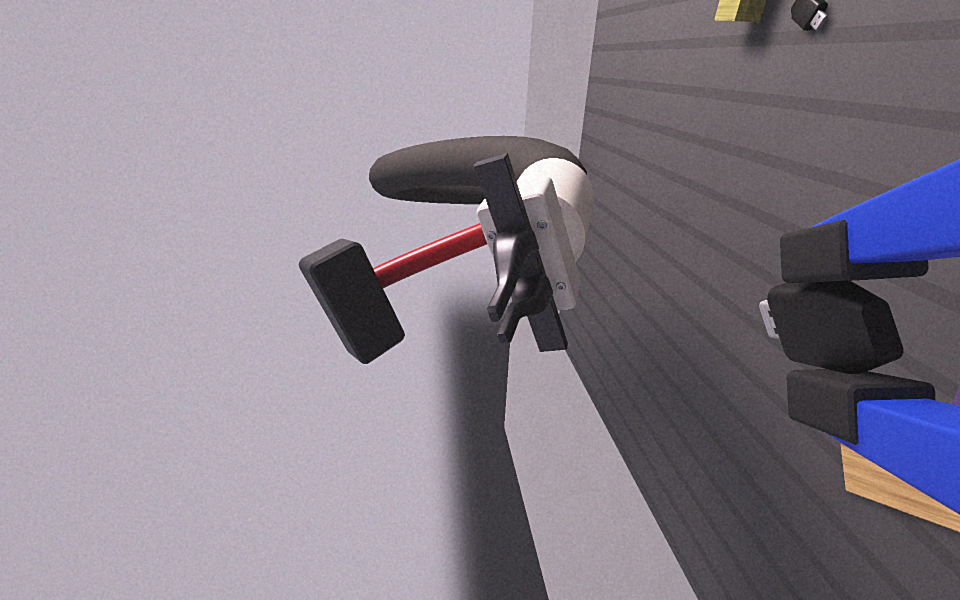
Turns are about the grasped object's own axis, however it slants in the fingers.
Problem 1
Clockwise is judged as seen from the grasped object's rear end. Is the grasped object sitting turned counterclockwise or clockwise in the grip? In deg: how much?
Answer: counterclockwise, 16.5 degrees
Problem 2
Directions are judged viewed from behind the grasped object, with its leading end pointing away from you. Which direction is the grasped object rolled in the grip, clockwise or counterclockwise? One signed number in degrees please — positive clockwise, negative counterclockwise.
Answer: -16.5
